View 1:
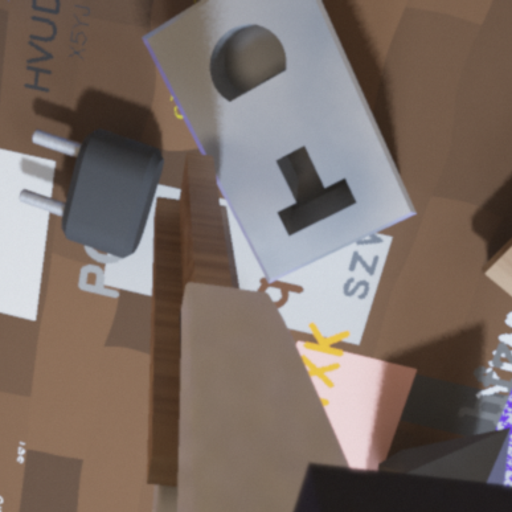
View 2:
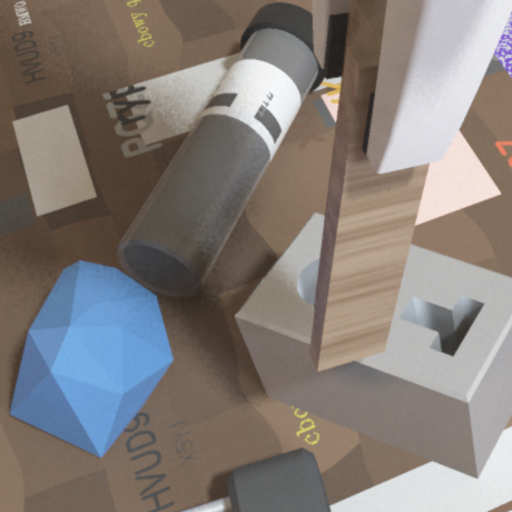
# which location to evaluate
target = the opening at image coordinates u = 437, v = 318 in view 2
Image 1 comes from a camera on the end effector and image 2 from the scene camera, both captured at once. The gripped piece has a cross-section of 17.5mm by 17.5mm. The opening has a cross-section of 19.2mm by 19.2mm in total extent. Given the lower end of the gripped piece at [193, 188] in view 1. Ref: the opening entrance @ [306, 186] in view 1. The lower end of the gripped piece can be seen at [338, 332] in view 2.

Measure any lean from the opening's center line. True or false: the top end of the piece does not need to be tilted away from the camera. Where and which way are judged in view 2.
False
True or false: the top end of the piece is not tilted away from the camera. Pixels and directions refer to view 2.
True
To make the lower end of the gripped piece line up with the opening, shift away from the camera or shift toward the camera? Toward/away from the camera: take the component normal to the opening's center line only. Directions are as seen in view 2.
away
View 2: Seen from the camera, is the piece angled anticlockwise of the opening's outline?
No
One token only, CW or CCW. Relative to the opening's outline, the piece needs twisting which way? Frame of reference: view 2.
CCW
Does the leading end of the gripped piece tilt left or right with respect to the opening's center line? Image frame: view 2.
left
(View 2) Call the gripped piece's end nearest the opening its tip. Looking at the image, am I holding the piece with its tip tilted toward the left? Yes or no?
Yes
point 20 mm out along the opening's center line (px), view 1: [305, 201]
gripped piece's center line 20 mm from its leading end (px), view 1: [196, 221]
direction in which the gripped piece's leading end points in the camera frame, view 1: [0.00, -0.57, 0.82]
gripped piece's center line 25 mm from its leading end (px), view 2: [347, 275]
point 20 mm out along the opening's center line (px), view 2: [430, 271]
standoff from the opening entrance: 14.9 mm
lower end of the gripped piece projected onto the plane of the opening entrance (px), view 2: [348, 366]
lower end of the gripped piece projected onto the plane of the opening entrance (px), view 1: [201, 178]
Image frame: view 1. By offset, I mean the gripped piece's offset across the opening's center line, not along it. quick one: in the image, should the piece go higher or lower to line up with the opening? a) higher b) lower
b
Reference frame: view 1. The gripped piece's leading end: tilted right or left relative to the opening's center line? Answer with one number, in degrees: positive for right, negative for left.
-10
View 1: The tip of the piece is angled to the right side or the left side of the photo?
It is angled to the left side.
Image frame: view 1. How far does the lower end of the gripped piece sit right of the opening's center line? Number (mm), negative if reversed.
-27.1
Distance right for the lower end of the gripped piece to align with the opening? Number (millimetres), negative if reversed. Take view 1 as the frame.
+27.1
